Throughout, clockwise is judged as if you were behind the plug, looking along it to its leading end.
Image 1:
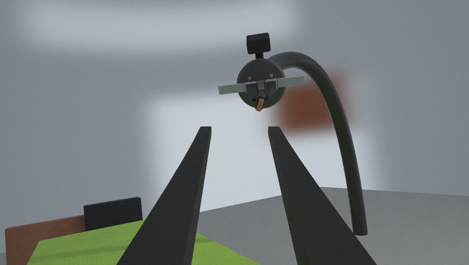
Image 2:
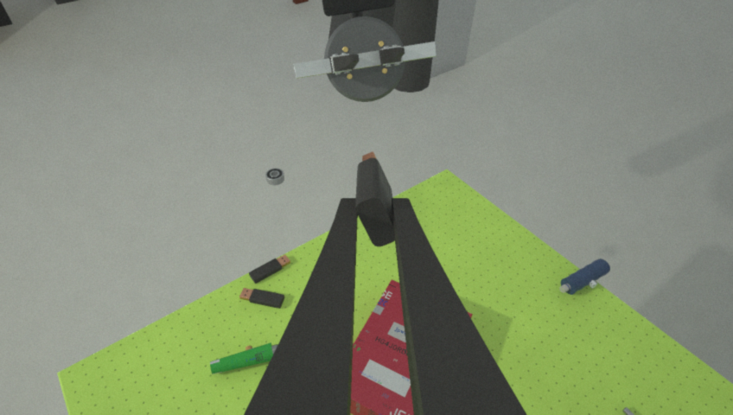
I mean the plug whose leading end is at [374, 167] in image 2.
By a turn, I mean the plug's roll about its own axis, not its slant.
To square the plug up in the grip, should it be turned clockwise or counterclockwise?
Clockwise

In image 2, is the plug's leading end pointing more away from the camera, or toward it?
Away
